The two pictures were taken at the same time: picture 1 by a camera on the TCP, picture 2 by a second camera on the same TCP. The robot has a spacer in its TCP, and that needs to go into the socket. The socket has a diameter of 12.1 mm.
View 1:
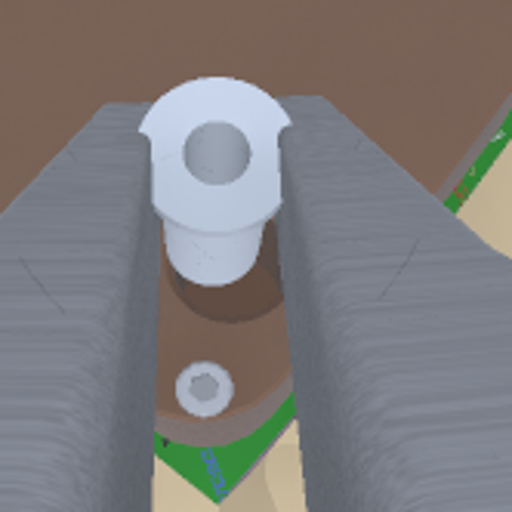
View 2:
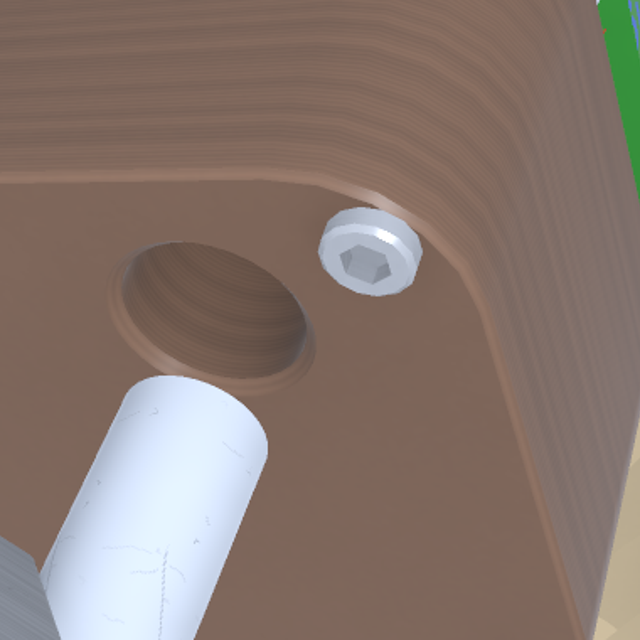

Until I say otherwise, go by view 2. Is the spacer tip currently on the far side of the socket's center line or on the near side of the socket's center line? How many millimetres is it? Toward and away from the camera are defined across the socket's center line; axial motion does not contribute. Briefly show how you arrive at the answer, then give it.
View 2: leading end at [194, 429], socket at [208, 321]
View 1: leading end at [212, 240], socket at [231, 258]
Let g be the gap along the axis, d the offset away from view 2's camera, and s the offset to the right in view 2
s ≈ 1.7 mm
In view 2 it looks 6.3 mm out along the axis: 0.78 g + 0.63 d - 0.01 s = 6.3
In view 1 it looks 1.8 mm out along the axis: 0.23 g + 0.92 d - 0.31 s = 1.8
Solving: g = 7.6 mm, d = 0.6 mm
Answer: 0.6 mm to the far side
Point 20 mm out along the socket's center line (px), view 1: [231, 207]
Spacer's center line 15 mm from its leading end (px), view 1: [214, 200]
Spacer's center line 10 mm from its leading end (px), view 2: [137, 559]
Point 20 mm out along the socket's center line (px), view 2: [98, 578]
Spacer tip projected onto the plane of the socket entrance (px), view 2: [232, 338]
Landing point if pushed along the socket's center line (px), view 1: [213, 258]
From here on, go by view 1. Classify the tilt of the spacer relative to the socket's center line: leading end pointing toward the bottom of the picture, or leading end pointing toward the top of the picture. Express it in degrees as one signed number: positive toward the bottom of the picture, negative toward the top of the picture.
-1
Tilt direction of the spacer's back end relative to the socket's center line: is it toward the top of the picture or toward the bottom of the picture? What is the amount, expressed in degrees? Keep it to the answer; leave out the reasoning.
1 degree down
